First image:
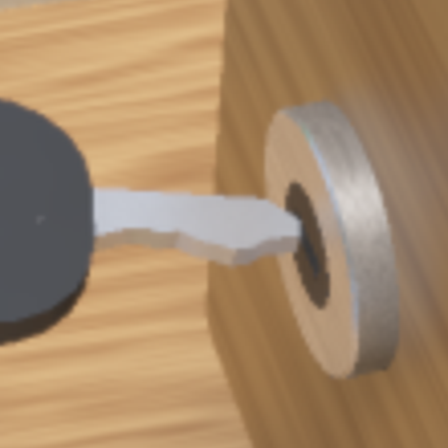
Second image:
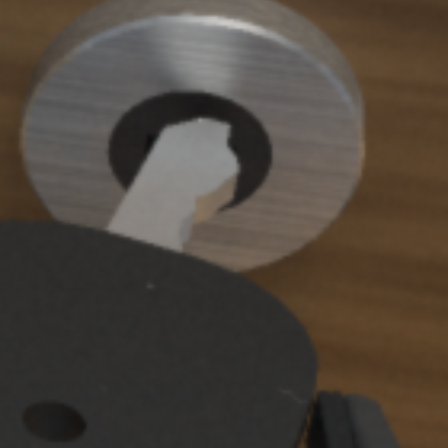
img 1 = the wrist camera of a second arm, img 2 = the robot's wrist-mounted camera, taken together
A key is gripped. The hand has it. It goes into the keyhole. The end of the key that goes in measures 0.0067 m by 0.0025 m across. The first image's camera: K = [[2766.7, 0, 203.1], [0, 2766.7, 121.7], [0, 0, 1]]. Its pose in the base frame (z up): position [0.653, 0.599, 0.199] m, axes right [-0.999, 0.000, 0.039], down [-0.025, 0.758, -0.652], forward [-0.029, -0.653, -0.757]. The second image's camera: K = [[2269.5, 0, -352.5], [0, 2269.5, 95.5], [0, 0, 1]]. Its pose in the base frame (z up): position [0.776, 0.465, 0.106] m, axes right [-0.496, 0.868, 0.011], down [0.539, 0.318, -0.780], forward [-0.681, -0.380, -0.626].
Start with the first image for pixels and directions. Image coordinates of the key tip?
[297, 236]

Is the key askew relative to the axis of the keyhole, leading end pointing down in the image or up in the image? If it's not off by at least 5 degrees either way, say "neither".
down

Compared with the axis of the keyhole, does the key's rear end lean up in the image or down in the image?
up

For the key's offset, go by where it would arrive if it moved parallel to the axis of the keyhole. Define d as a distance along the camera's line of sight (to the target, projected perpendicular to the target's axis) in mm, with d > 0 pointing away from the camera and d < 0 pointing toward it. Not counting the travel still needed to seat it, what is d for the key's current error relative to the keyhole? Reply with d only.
-3.8

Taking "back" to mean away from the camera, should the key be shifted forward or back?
back

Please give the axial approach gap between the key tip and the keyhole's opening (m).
0.0018 m

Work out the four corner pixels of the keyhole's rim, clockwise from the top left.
[296, 209], [320, 264], [318, 281], [295, 226]

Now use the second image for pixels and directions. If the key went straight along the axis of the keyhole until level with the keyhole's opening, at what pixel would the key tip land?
[215, 120]

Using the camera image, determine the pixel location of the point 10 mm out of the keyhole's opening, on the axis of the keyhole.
[185, 236]

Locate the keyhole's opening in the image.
[189, 154]

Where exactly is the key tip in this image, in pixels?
[214, 134]

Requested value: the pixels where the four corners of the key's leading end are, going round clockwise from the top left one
[204, 117], [230, 124], [224, 151], [199, 144]

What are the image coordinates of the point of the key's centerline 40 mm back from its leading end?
[59, 425]

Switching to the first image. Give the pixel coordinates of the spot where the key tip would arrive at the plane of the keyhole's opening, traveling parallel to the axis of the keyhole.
[314, 232]

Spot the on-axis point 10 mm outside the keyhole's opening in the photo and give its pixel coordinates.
[208, 267]

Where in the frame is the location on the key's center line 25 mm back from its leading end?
[34, 220]

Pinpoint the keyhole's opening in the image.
[307, 245]

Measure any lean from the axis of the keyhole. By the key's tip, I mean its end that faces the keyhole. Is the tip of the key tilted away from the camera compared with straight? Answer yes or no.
no

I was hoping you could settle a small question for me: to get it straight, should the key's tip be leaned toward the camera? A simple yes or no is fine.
No

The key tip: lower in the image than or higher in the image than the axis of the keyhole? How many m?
higher, 0.0010 m

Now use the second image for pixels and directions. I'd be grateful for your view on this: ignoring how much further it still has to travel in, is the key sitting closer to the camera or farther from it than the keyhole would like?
closer

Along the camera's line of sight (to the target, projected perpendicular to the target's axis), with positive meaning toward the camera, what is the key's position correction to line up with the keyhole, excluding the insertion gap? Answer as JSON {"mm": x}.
{"mm": -3.5}
